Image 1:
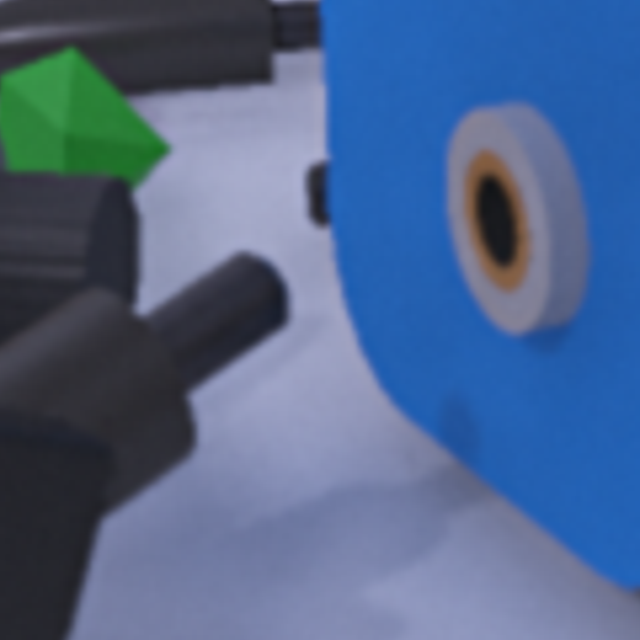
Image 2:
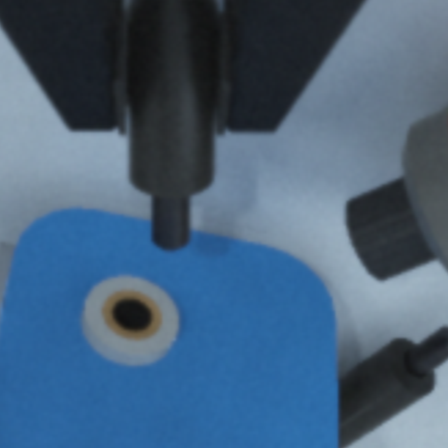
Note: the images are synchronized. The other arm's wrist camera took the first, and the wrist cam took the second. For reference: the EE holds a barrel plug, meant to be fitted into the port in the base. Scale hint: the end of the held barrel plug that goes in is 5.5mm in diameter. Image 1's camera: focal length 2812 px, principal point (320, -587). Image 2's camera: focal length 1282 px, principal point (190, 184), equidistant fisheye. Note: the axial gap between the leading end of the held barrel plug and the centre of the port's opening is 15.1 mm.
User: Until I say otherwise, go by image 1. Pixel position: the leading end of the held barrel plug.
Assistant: (270, 283)
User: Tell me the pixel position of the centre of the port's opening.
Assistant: (496, 220)
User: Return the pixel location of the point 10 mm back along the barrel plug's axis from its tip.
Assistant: (147, 367)
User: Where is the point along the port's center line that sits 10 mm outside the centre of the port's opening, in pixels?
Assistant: (356, 248)
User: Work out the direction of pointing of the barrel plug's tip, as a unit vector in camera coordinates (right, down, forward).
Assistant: [0.74, -0.33, 0.59]
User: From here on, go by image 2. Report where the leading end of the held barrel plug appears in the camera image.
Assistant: (170, 243)
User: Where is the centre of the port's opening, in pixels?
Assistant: (132, 314)
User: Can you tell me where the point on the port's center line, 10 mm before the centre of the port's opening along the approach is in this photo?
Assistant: (147, 273)
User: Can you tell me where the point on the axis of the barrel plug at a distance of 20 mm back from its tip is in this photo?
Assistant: (172, 115)
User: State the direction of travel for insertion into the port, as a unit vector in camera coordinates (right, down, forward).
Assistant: [-0.25, 0.65, 0.71]
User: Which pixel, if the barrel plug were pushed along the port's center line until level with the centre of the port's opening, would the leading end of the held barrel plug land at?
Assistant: (146, 307)
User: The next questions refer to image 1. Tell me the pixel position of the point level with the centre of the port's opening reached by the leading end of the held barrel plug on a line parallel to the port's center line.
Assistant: (483, 239)
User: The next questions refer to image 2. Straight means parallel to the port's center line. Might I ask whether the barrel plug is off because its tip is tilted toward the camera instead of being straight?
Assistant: Yes
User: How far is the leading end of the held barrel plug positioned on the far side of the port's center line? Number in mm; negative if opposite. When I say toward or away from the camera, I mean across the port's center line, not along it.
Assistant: 2.2
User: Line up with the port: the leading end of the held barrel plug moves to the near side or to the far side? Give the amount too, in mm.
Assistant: 2.2 mm to the near side
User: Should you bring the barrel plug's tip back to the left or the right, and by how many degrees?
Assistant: The left, 17°
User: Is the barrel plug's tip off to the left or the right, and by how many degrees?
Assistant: The right, 17°
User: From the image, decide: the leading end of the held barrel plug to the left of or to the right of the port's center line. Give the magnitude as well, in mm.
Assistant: 1.5 mm right
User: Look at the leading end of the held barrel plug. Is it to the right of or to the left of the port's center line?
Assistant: Right
